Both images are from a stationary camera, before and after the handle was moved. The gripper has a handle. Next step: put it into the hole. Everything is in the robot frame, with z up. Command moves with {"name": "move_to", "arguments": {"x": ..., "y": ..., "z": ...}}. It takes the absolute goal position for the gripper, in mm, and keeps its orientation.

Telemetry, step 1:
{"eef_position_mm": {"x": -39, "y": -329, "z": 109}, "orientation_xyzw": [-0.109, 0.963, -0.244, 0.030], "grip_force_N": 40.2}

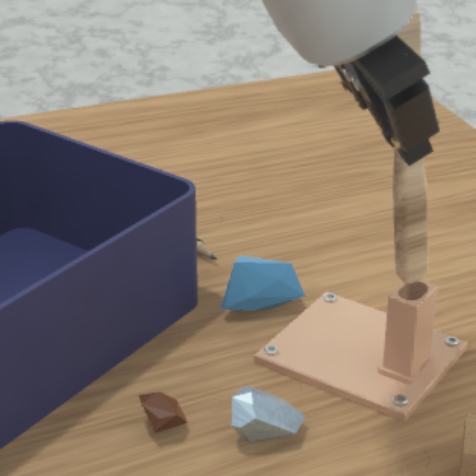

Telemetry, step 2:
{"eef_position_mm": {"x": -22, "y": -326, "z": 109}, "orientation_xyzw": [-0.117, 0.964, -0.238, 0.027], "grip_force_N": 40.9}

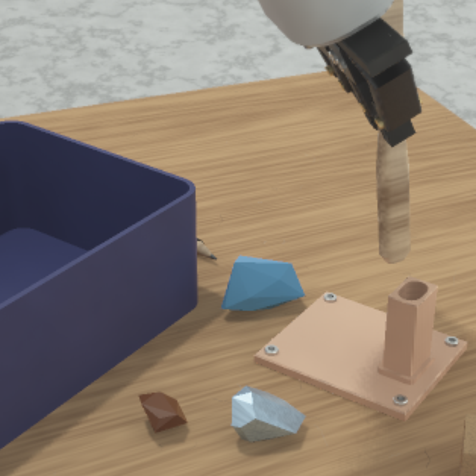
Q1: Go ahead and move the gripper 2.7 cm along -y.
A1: {"name": "move_to", "arguments": {"x": -22, "y": -353, "z": 109}}
